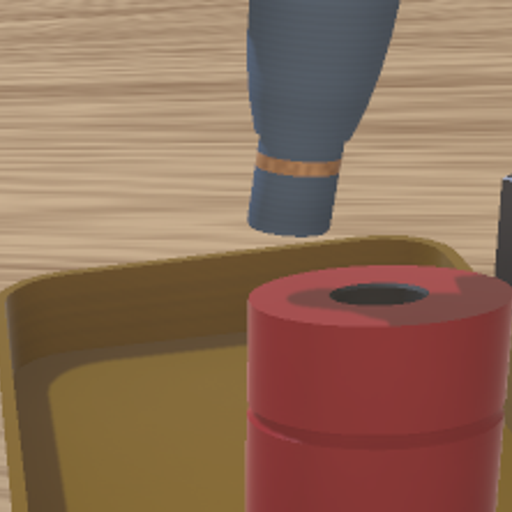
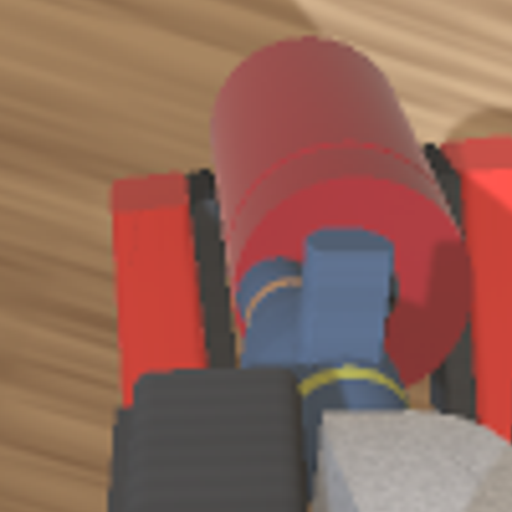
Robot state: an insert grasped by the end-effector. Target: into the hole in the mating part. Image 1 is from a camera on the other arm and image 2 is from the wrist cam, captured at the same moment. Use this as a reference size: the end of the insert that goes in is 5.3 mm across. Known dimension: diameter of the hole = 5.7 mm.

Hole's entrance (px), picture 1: (378, 293)
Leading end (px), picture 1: (287, 227)
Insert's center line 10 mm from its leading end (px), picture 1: (313, 64)
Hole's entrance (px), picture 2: (353, 292)
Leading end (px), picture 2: (275, 292)
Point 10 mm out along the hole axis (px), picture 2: (370, 350)
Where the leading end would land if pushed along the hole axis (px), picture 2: (270, 269)
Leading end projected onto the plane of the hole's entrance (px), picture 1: (286, 292)
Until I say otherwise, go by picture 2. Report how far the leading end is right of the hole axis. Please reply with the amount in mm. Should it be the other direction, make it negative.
-5
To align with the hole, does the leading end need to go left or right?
Right
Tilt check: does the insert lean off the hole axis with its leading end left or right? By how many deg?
6.3 deg left
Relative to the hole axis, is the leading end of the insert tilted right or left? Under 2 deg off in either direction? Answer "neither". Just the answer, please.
Left
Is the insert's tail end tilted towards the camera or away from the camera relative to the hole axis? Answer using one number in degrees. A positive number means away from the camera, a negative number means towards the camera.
4.6
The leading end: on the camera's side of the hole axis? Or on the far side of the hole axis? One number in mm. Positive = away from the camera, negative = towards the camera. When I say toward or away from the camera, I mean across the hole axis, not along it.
-3
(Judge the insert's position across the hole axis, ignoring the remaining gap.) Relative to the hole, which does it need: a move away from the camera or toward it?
away
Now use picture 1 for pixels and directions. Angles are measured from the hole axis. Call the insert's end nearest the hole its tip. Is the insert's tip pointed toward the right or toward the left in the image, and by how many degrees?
Toward the left, 7.6°
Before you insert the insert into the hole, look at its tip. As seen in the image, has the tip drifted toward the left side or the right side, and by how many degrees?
The left side, 7.6 degrees
